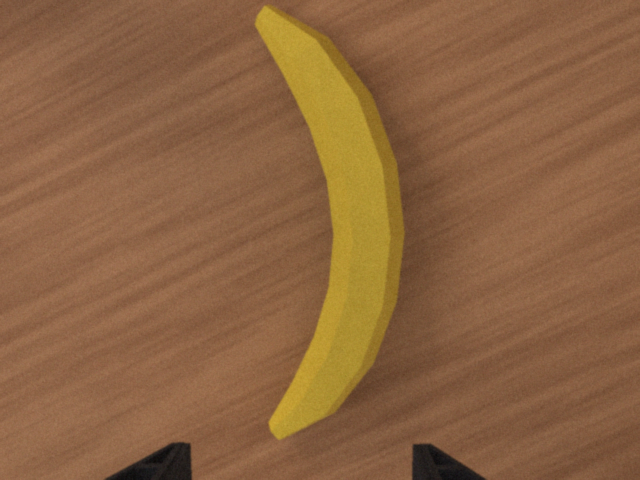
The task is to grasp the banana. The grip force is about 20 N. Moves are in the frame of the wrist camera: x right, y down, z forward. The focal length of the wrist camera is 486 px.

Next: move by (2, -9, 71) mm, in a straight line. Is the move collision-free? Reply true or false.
false
